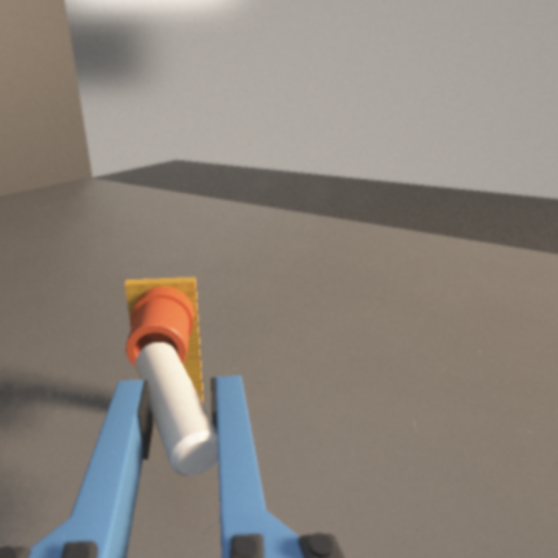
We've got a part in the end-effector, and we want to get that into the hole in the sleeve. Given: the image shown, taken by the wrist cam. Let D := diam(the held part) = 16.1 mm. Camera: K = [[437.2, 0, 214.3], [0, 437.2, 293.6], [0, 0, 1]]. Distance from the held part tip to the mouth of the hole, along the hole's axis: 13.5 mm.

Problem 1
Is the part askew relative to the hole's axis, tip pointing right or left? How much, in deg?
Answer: Left, 19°
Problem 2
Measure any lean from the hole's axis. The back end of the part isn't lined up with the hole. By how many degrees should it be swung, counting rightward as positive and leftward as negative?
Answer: -19°
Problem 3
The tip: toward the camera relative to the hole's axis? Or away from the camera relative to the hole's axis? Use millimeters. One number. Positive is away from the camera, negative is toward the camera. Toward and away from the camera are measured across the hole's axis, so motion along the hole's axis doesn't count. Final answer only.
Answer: -6
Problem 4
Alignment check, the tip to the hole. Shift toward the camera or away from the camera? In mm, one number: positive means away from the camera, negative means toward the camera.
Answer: 6
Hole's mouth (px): [156, 351]
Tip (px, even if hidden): [154, 358]
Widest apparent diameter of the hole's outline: 44 px
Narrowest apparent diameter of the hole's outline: 37 px
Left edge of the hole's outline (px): [134, 347]
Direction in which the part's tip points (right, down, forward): [-0.35, -0.41, 0.84]
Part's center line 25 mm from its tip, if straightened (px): [147, 401]
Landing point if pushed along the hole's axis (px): [158, 340]
